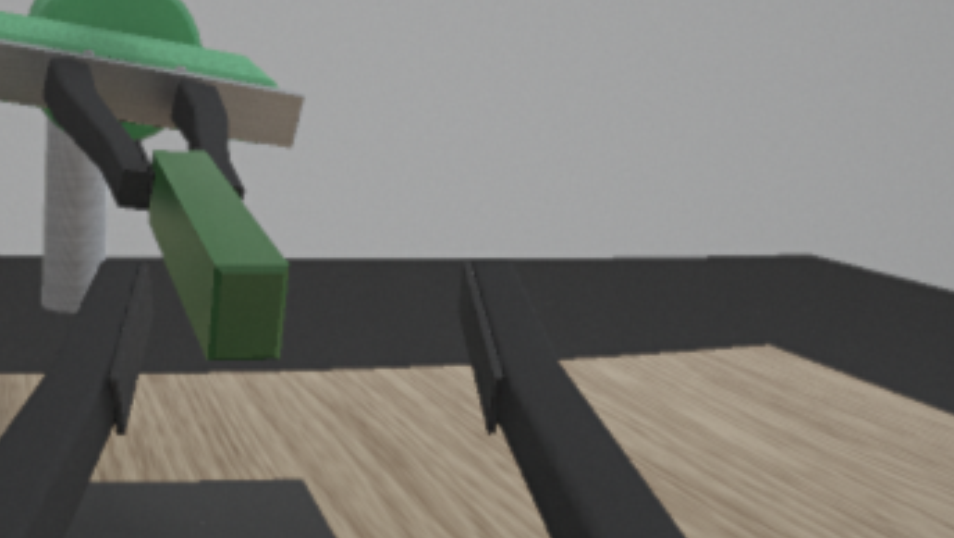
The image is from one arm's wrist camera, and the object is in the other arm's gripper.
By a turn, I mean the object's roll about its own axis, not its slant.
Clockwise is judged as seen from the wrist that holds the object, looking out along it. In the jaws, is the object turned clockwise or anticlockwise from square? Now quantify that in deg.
clockwise, 7°
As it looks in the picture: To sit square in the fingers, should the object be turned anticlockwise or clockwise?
clockwise
